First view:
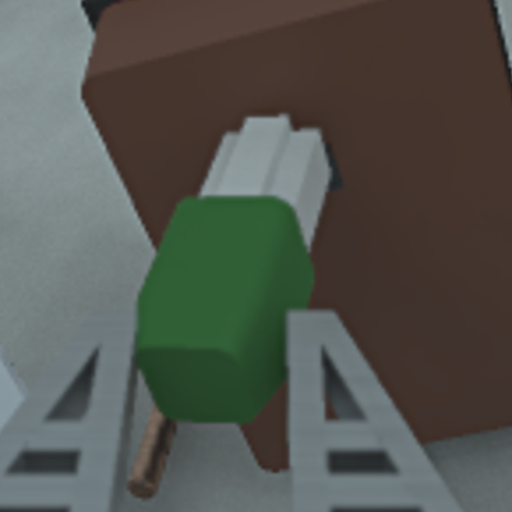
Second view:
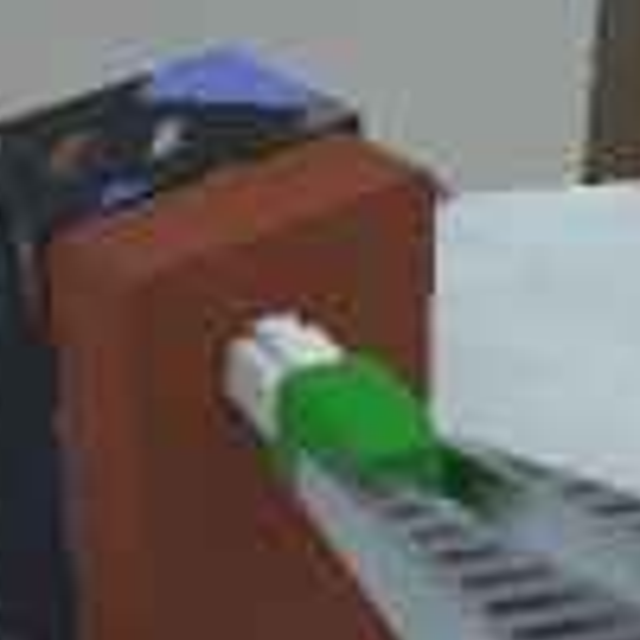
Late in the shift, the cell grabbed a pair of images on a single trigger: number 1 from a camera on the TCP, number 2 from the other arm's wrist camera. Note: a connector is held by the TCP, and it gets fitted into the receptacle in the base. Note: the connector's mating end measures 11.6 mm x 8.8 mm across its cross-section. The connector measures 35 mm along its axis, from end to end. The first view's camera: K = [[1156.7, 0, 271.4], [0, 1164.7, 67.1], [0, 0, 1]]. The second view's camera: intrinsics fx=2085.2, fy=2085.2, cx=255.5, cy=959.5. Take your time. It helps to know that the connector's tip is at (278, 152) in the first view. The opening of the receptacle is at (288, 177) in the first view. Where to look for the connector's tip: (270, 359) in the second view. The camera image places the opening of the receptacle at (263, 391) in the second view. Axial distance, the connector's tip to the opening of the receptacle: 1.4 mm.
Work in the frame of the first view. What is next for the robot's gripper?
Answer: Tilt the connector's tail end 13 deg right and 4 deg towards the camera, pivoting on its tip. Turn it 4 deg counterclockwise, as seen from its tail end. Move the connector 1 mm right and 5 mm away from the camera. Then slide it straight in.
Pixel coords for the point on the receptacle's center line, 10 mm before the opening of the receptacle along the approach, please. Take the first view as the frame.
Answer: (289, 231)
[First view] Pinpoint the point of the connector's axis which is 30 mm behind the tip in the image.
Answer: (209, 347)
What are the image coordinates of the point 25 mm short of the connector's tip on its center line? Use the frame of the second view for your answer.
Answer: (362, 453)
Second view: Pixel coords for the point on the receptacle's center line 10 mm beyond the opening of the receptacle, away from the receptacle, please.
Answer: (313, 422)
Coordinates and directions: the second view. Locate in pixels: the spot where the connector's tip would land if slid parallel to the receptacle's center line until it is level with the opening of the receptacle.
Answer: (263, 354)
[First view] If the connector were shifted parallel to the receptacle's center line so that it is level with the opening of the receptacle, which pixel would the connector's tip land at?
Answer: (278, 145)
